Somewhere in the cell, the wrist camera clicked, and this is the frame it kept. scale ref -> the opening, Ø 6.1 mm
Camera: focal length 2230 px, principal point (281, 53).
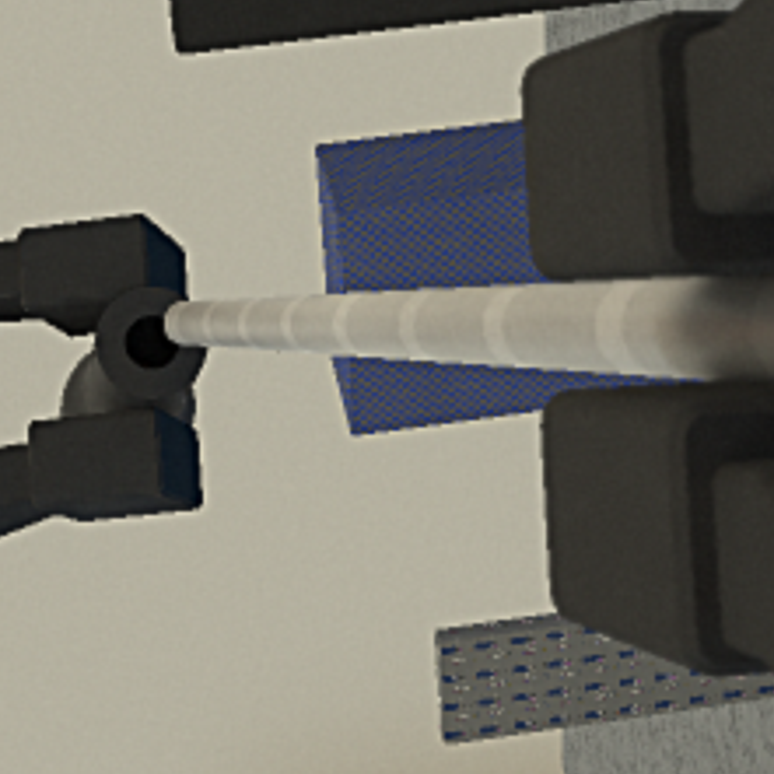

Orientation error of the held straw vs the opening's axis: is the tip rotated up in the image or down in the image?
up
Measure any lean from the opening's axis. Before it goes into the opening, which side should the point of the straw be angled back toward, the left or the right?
It should be angled back toward the right.
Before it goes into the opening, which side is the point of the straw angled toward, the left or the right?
It's angled toward the left.
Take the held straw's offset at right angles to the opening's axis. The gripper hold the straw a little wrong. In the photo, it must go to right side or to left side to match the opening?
Left side
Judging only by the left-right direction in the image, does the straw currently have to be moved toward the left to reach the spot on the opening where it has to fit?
Yes
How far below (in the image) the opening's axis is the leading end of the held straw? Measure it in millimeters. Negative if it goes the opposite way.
0
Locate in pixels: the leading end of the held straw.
(185, 322)
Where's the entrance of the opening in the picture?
(151, 342)
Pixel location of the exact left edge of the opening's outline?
(124, 341)
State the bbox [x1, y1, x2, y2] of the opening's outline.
[124, 315, 179, 369]
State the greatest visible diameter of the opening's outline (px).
55
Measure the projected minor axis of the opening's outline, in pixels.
54
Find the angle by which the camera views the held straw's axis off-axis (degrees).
9
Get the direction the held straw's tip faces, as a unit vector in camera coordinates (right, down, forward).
[-0.21, 0.12, 0.97]
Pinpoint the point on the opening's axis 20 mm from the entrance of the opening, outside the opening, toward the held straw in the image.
(165, 305)
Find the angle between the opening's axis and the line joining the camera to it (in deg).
11
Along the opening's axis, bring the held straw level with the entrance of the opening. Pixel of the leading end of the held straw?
(176, 344)
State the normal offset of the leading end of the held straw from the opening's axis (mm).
3
